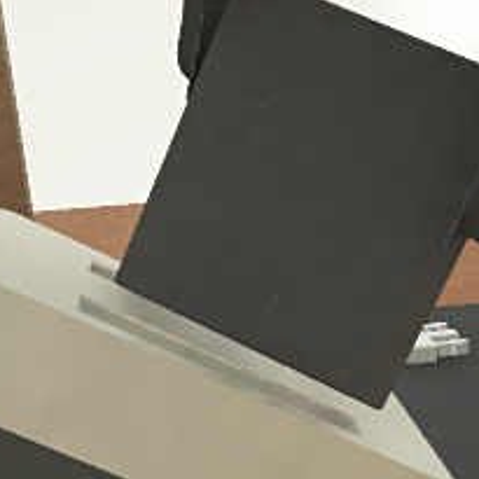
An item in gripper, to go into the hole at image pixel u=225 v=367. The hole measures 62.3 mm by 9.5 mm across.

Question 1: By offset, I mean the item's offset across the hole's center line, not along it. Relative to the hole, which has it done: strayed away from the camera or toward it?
away
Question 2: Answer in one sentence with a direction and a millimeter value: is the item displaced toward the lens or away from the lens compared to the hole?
It is displaced 10.9 mm away from the lens.
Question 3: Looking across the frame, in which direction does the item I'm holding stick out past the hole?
To the right.
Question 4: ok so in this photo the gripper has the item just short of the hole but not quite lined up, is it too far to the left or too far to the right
too far to the right
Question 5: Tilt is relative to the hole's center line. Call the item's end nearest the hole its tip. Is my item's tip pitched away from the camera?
No.
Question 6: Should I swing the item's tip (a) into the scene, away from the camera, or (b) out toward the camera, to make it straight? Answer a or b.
a
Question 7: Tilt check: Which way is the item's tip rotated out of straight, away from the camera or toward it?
The tip is rotated 2° toward the camera.
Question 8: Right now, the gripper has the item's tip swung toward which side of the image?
Right
